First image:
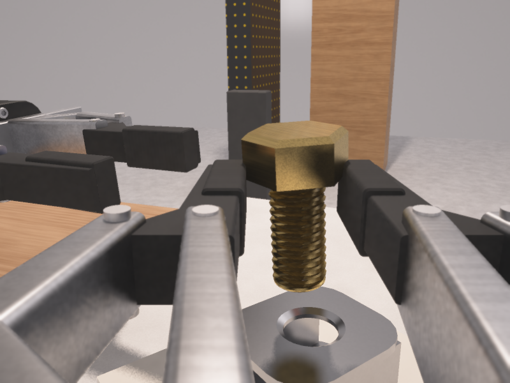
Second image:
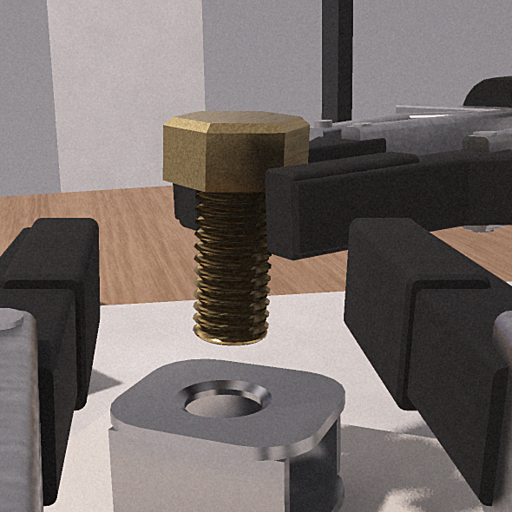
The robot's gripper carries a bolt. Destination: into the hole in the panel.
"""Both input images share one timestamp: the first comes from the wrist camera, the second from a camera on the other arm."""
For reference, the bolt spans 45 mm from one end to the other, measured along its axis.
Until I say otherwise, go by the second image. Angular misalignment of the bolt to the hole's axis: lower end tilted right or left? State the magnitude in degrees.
left, 3.0°
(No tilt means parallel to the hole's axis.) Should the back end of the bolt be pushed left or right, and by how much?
Left, 3.0°
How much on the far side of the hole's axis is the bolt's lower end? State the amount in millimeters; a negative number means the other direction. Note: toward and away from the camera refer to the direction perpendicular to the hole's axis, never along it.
-3.2
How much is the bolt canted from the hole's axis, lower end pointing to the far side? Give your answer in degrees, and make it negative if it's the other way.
1.1
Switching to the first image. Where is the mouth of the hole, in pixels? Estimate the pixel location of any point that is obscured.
[310, 325]
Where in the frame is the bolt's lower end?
[299, 279]
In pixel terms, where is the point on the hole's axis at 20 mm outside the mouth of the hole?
[312, 266]
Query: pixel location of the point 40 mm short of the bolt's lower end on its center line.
[295, 147]
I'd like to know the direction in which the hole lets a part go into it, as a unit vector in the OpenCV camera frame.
[0.02, 0.96, 0.29]
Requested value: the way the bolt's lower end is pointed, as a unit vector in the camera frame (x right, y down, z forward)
[0.06, 0.94, 0.33]
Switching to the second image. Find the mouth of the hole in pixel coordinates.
[223, 398]
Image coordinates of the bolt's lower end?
[230, 333]
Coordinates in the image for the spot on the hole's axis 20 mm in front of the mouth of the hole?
[220, 310]
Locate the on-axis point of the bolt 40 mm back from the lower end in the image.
[236, 141]
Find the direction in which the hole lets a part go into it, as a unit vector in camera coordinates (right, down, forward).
[0.05, 0.96, 0.26]
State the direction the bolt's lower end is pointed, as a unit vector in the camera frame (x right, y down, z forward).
[0.00, 0.96, 0.29]
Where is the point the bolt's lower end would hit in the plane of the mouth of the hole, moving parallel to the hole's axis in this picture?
[232, 403]
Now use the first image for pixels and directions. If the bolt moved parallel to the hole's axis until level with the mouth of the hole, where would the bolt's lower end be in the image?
[298, 325]
